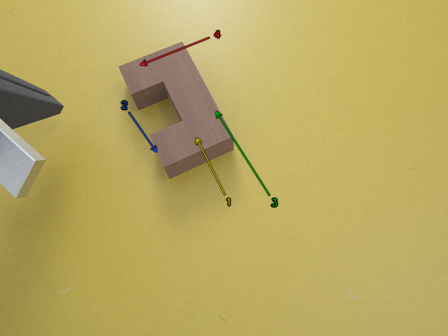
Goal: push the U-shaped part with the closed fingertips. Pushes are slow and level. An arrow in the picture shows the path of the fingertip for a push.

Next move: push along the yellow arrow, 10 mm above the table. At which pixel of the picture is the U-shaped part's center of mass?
(180, 106)

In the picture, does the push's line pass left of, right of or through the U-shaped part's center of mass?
Through it

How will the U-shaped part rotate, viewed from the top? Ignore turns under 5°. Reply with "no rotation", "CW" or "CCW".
no rotation
